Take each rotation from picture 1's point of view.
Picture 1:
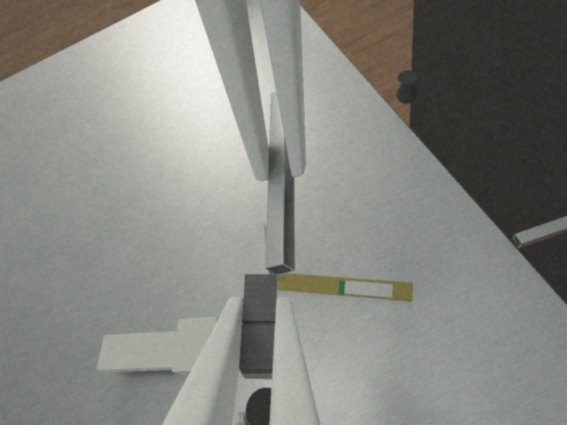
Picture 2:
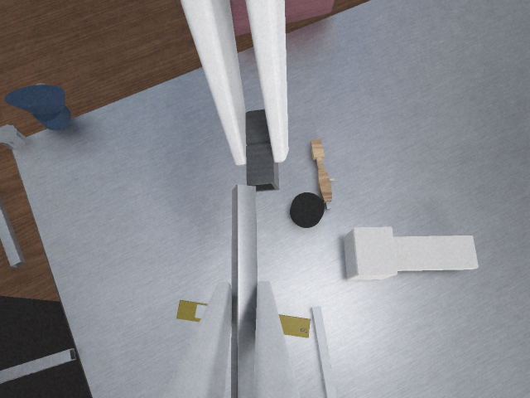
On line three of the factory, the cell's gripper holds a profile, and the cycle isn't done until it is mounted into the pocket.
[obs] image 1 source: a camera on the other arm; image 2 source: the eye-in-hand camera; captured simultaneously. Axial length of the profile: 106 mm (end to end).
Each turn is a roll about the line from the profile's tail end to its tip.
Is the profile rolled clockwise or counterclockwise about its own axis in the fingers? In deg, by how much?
counterclockwise, 21°
